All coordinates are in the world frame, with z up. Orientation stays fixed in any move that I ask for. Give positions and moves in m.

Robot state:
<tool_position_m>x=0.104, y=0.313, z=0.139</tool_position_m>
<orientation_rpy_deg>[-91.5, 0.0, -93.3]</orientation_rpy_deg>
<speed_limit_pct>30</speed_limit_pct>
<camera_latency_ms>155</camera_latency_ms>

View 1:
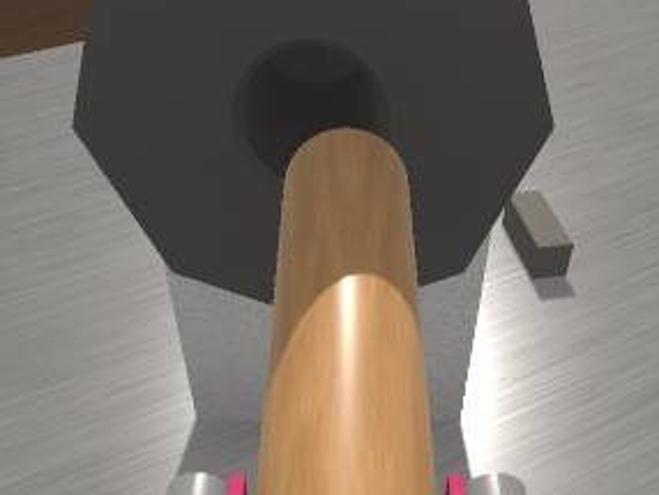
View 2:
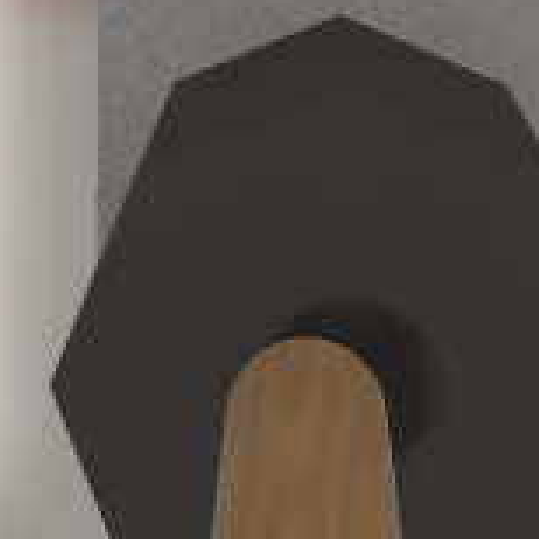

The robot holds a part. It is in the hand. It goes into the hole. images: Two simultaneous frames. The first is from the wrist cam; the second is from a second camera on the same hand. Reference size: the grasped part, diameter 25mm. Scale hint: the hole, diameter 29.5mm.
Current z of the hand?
0.139 m
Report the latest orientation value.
[-91.5, 0.0, -93.3]
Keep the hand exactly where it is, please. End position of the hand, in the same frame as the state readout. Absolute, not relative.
x=0.104, y=0.313, z=0.139
